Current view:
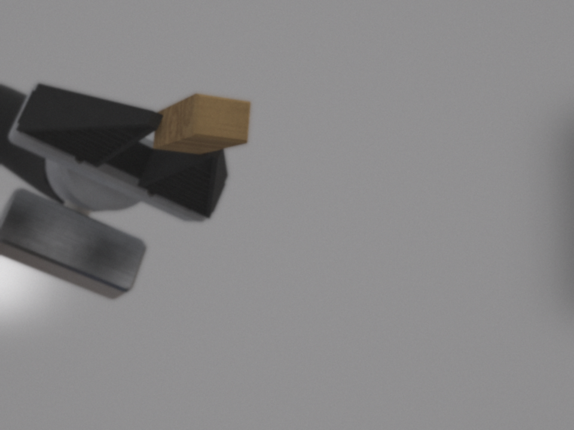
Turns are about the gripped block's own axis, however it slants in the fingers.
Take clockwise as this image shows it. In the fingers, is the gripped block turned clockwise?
No
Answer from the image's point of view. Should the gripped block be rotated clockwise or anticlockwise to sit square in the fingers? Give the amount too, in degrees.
Clockwise, 19 deg
